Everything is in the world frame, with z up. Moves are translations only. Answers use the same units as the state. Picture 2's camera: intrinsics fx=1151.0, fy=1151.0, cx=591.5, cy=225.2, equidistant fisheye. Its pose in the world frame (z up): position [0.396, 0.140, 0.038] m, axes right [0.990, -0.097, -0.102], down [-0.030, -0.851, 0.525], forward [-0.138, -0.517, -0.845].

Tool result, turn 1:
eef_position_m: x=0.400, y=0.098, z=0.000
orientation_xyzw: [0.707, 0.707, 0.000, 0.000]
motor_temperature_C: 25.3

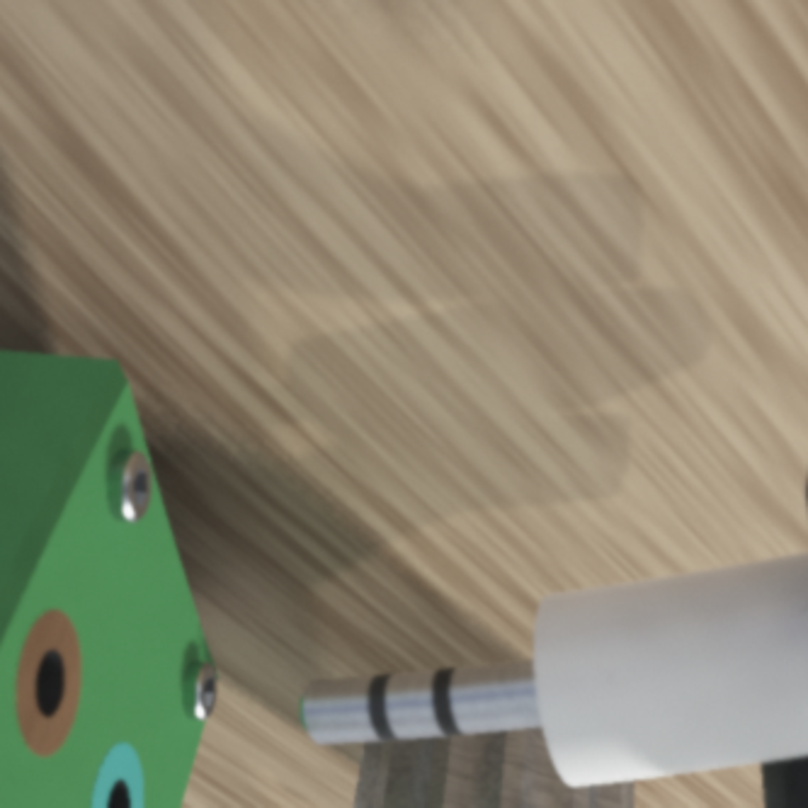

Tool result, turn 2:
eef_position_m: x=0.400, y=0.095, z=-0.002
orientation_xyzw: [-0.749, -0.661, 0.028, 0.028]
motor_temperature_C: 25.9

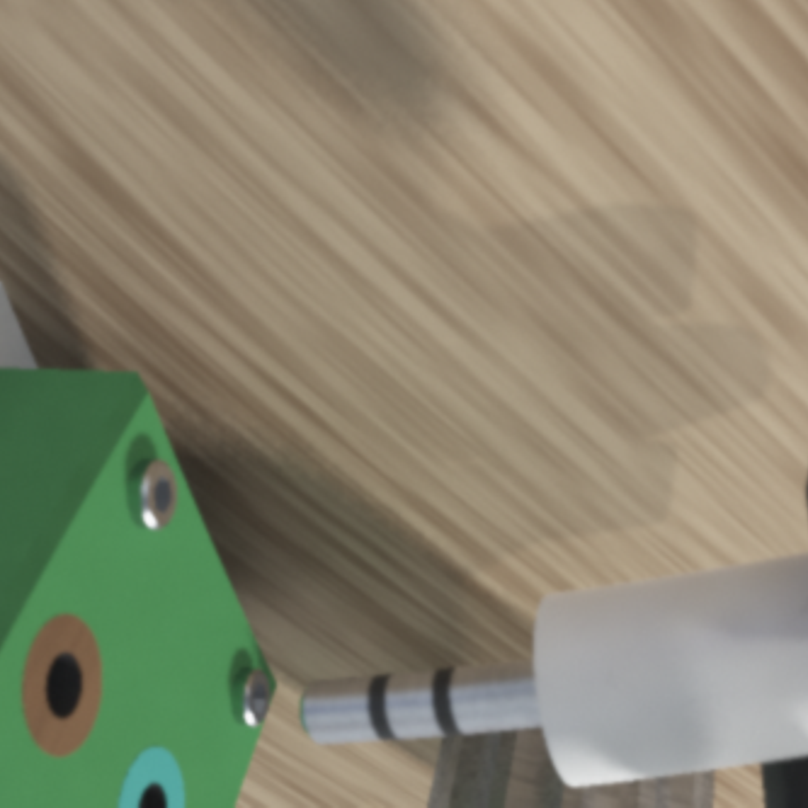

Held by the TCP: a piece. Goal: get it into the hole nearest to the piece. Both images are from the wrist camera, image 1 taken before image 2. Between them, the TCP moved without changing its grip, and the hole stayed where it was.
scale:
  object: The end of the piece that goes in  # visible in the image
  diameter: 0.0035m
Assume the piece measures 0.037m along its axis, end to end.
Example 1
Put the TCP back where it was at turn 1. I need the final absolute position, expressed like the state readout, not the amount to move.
x=0.400, y=0.098, z=0.000
